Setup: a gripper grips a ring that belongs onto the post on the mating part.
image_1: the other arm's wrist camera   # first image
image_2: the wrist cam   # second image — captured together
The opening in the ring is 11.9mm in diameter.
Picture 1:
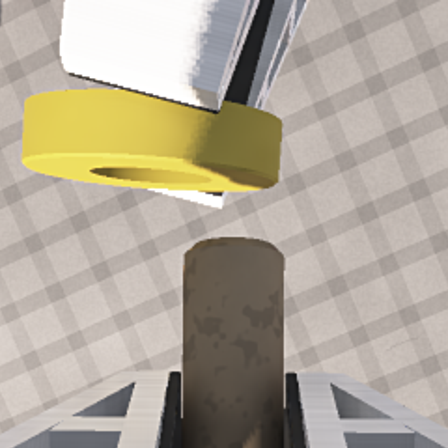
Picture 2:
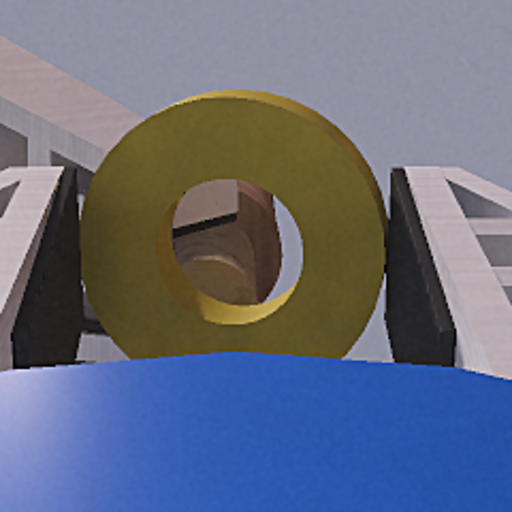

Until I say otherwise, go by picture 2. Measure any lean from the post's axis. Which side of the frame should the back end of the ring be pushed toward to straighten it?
Right
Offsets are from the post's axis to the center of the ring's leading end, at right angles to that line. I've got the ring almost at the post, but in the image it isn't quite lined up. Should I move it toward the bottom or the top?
bottom
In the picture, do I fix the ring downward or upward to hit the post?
Fix it downward in the picture.
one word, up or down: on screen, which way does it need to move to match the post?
down
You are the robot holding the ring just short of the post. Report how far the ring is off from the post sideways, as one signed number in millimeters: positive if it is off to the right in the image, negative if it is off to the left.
+3.2 mm
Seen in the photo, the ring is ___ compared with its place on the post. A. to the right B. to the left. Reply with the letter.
A
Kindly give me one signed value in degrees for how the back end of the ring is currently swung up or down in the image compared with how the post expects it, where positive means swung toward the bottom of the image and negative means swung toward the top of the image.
+3°
